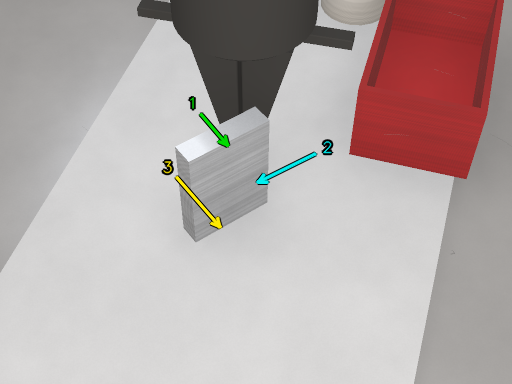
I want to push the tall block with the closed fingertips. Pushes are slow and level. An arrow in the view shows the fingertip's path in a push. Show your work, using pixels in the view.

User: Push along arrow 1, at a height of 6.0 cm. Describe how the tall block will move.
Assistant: Center of mass: [224, 176]
Path: [201, 114] to [227, 145]
The push is 6.0 cm up, and the edge of the base is 0.7 cm past the center of mass.
Tipping takes table friction over about 0.1, and most tables have more.
Answer: It starts to tip over.
